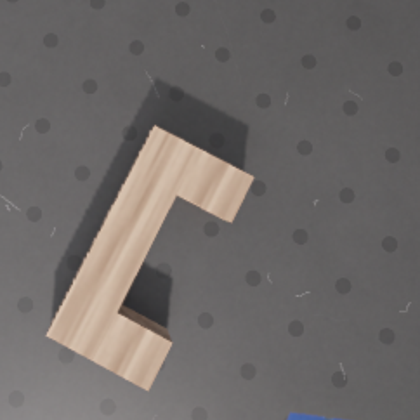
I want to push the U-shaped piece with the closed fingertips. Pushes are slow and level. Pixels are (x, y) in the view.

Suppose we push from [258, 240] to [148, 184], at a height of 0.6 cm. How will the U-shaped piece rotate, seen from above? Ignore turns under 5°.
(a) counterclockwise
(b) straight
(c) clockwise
a

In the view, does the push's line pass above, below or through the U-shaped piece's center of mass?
Above it

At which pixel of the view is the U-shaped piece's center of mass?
[140, 246]

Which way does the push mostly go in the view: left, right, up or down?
left
